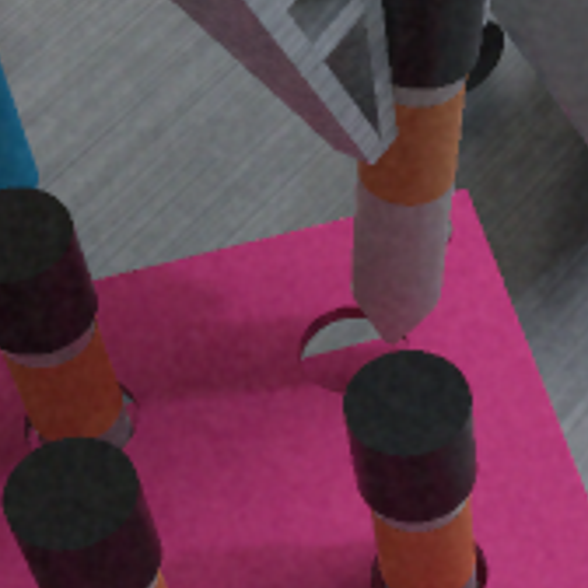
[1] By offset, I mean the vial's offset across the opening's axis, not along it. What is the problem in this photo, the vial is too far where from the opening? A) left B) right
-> B

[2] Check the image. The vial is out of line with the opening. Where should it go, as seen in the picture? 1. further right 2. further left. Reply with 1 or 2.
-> 2

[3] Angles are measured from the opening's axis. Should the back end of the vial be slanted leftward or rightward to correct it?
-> It should be slanted leftward.

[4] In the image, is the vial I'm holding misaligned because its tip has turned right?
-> No
